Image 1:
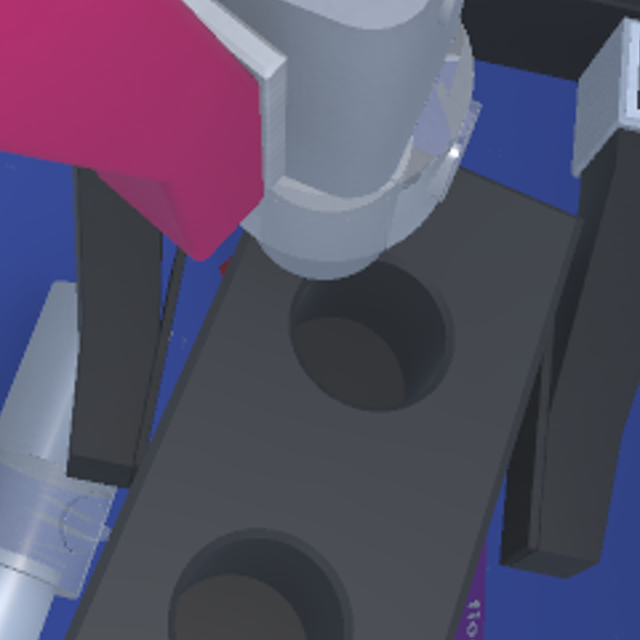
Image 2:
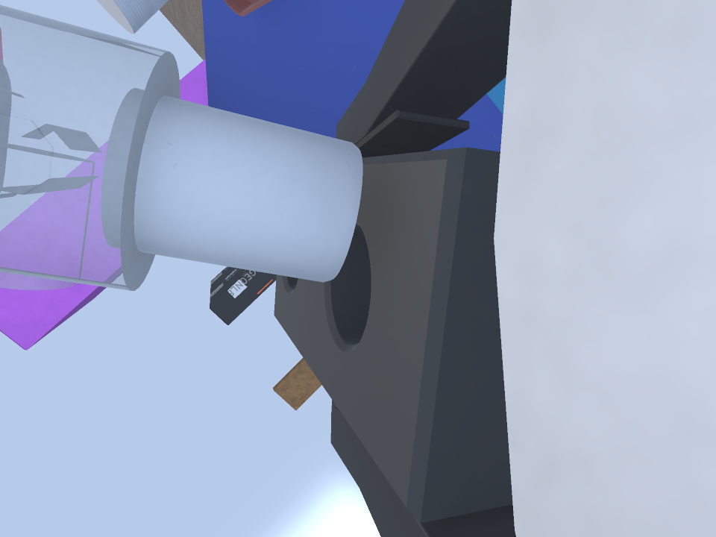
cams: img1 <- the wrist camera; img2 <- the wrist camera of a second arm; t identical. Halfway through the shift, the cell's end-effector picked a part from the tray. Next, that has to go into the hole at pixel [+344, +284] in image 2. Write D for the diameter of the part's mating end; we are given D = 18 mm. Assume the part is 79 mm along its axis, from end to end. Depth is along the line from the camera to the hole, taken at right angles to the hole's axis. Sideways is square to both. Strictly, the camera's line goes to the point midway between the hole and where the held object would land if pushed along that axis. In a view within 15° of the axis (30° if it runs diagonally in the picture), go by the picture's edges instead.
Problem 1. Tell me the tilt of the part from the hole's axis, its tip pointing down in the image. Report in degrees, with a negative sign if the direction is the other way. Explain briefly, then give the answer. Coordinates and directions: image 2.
Tip at (341, 214)
30 mm back along its center line: (82, 160)
If it were straight, that would be at (69, 195)
The difference has a component of 39.9 px up in the image
At about 9.34 px/mm, that's 39.9 / 9.34 = 4.3 mm
Its tail end leans asin(4.3 / 30) = 8° that way, so its tip points down in the image
So: +8

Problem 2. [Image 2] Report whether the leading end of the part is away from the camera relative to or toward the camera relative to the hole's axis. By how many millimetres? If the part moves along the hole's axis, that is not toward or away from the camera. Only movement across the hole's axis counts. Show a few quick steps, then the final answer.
Image 2: tip at (341, 214), hole at (344, 284)
Image 1: tip at (322, 211), hole at (372, 328)
Let g be the gap along the axis, d the offset away from image 2's camera, and s the offset downward in image 2
s ≈ -9.8 mm
In image 2 it looks 0.5 mm out along the axis: 0.94 g + 0.34 d + 0.03 s = 0.5
In image 1 it looks 8.4 mm out along the axis: 0.4 g - 0.86 d + 0.31 s = 8.4
Solving: g = 4.8 mm, d = -11.0 mm
So: toward, 11.0 mm

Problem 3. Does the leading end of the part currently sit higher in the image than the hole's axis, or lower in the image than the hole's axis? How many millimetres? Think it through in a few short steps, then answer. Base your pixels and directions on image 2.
Tip at (341, 214), hole at (344, 284)
Gap along the axis ≈ 4.8 mm
Pushed straight in, it lands at (375, 216)
Its miss has a component of 68.0 px up in the image
Scale that way ≈ 6.97 px/mm
Offset = 68.0 / 6.97 = 9.8 mm
So: higher, 9.8 mm

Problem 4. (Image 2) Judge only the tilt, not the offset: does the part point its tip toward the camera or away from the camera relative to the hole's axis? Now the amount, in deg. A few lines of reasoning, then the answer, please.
If it were straight, the part would be seen about 71° from end-on
It's seen about 78° from end-on
Its tail end leans 78 - 71 = 7° away from the camera, so its tip points toward the camera
So: toward, 7°
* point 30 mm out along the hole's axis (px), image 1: (435, 233)
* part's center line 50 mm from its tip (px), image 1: (338, 33)
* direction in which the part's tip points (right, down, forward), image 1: [0.02, 0.41, 0.91]
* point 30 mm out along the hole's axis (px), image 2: (129, 281)
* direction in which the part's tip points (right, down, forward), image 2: [0.95, 0.17, 0.26]
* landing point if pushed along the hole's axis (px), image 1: (315, 226)
